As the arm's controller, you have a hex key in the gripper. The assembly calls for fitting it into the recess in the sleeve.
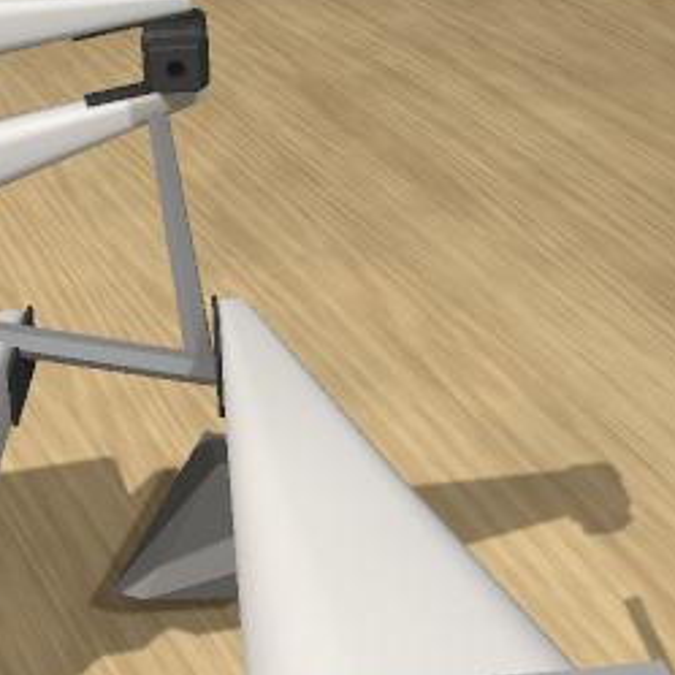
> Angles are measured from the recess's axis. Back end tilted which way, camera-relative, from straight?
Away from the camera.
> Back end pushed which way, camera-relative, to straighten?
Toward the camera.
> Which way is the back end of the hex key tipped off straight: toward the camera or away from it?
The back end is tipped away from the camera.
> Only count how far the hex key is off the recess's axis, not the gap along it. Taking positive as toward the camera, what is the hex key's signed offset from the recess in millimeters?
-1.2 mm
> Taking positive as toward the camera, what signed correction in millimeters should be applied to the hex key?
+1.2 mm
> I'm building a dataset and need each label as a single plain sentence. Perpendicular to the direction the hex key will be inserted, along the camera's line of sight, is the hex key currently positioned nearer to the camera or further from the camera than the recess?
It is positioned further from the camera.
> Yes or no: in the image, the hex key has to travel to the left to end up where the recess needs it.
No
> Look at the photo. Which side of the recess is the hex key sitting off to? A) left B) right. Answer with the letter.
A
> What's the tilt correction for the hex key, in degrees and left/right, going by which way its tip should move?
5° right
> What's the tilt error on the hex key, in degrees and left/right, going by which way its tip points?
5° left
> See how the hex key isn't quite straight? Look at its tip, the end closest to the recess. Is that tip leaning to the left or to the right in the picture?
Left
